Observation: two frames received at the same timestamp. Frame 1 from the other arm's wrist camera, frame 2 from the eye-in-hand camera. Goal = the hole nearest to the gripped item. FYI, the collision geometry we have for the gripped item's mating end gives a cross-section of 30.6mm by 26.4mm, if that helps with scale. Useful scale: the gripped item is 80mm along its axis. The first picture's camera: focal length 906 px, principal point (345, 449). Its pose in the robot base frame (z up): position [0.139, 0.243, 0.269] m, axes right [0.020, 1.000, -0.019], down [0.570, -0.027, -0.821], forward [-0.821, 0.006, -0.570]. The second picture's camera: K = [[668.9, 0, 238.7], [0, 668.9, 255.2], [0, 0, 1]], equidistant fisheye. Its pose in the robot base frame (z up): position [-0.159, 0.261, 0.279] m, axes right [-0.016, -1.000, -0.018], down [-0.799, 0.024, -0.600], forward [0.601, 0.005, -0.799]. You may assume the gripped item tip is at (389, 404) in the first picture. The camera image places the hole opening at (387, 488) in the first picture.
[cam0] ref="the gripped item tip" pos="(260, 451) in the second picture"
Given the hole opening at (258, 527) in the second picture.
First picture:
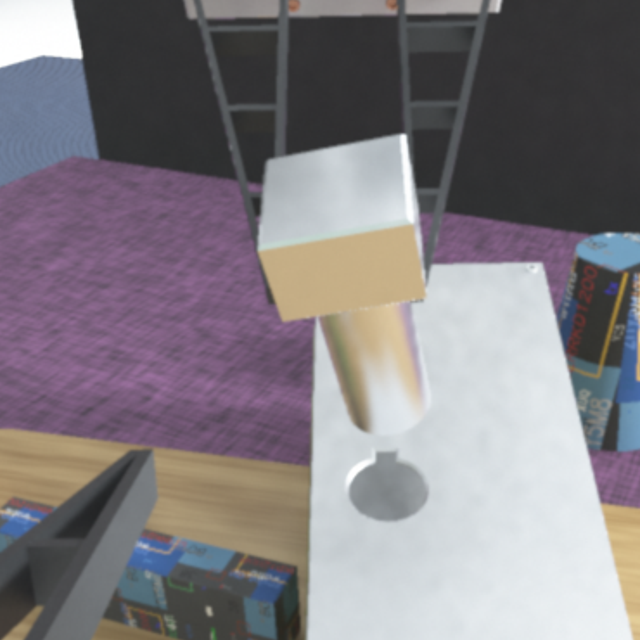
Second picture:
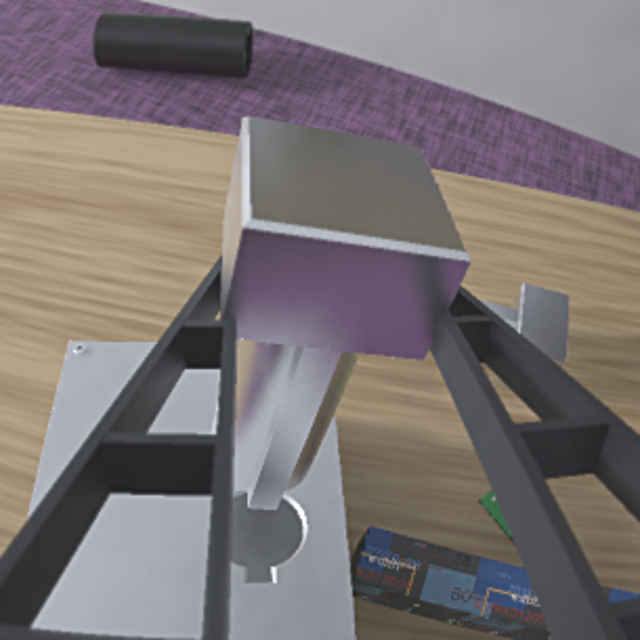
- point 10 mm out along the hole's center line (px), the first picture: (387, 469)
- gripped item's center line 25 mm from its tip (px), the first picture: (374, 347)
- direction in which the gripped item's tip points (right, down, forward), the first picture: [0.20, 0.62, 0.76]
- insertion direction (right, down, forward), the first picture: [0.02, 0.66, 0.75]
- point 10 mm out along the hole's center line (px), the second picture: (259, 511)
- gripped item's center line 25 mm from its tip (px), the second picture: (281, 387)
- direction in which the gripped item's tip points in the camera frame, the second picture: [-0.17, 0.78, 0.60]
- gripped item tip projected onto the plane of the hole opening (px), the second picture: (259, 527)
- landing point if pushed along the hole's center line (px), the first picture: (386, 488)
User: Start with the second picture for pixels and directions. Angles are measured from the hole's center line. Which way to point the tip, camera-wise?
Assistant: Away from the camera.
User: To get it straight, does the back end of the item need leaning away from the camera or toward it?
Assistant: Toward the camera
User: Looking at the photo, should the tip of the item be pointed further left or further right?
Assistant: It should be pointed further right.
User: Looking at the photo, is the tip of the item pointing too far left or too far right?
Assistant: It's pointing too far left.
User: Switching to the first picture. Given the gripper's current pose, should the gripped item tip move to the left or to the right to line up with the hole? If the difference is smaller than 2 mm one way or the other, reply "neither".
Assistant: neither
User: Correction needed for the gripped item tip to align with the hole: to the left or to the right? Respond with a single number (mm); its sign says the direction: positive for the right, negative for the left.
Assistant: 0.1
